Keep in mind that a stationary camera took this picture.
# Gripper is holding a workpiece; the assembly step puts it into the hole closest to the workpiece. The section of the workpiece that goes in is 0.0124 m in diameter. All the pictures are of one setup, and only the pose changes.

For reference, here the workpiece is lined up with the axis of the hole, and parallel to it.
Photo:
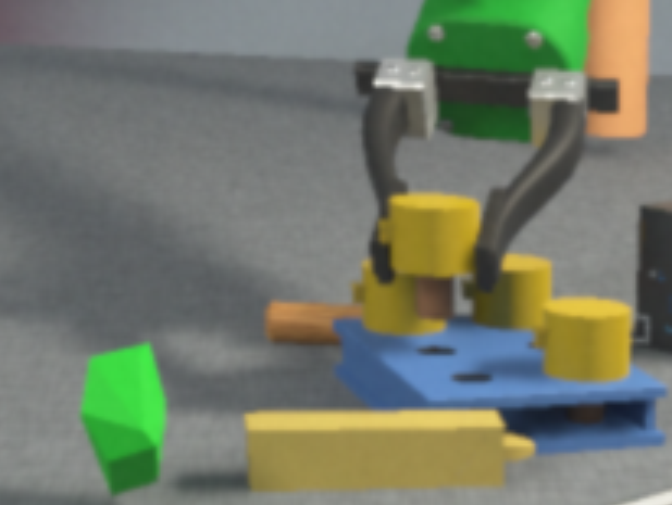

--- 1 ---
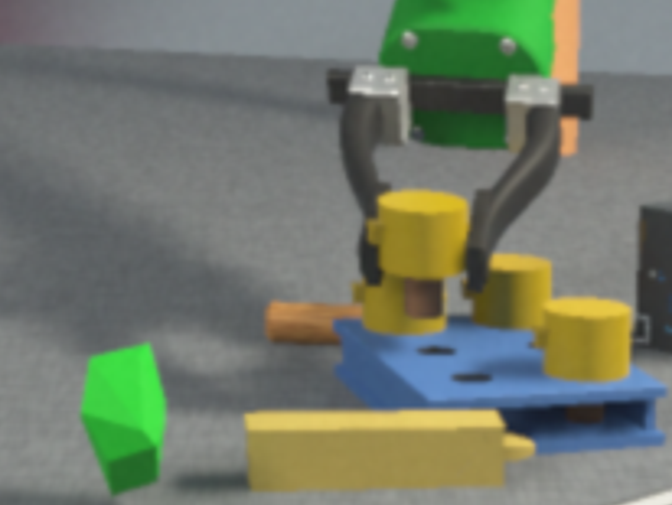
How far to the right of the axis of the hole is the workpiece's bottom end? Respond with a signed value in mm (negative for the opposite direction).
-3.6
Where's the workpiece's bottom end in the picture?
(424, 314)
